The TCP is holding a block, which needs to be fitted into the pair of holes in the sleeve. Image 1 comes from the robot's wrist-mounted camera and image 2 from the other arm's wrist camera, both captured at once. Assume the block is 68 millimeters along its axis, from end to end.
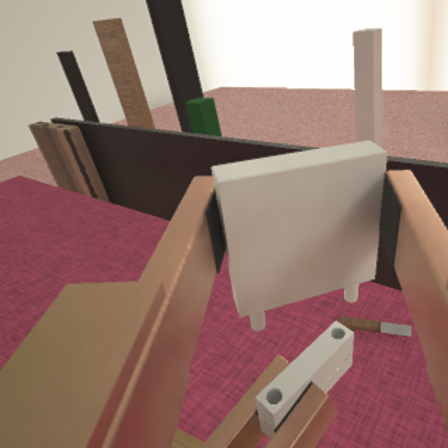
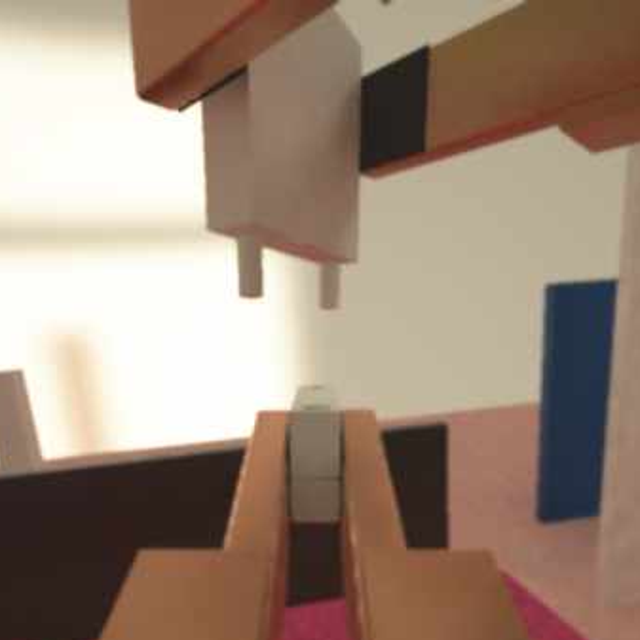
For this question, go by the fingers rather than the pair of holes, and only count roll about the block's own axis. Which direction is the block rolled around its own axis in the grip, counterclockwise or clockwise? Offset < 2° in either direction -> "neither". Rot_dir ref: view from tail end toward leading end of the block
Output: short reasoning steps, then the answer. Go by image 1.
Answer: Across its leading end, its midline runs from (251, 328) to (356, 296)
Square in the fingers, that would run from (250, 313) to (362, 310)
So it's rolled about 20° counterclockwise
Answer: Counterclockwise
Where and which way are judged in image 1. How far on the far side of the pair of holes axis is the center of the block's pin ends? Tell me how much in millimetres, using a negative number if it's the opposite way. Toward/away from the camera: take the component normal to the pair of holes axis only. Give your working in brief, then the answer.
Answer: Image 1: leading end at (306, 311), pair of holes at (308, 362)
Image 2: leading end at (295, 304), pair of holes at (315, 395)
Let g be the gap along the axis, d the offset away from image 1's camera, and s the offset to the right in image 1
s ≈ 0.0 mm
In image 1 it looks 19.0 mm out along the axis: 0.58 g + 0.81 d = 19.0
In image 2 it looks 23.1 mm out along the axis: 0.99 g + 0.09 d + 0.08 s = 23.1
Solving: g = 22.7 mm, d = 7.2 mm
Answer: +7.2
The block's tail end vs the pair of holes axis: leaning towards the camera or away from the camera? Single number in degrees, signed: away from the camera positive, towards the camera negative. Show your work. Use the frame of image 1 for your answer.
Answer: If it were straight, the block would be seen about 43° from end-on
It's seen about 43° from end-on
Its tail end leans 43 - 43 = 0°
Answer: 0
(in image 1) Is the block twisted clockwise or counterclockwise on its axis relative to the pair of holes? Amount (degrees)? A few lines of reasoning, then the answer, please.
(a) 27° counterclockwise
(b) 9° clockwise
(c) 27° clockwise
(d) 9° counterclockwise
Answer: Across its leading end, its midline runs from (251, 328) to (356, 296)
Matched to the pair of holes, that would run from (264, 346) to (340, 282)
So it's rolled about 27° clockwise
Answer: c
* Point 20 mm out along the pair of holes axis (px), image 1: (307, 330)
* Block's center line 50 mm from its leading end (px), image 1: (303, 206)
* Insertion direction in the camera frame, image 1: [0.03, 0.85, 0.53]
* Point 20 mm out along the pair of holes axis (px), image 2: (315, 314)
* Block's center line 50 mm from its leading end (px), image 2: (293, 79)
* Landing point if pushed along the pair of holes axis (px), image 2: (296, 393)
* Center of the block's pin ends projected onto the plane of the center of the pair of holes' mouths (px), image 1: (307, 347)
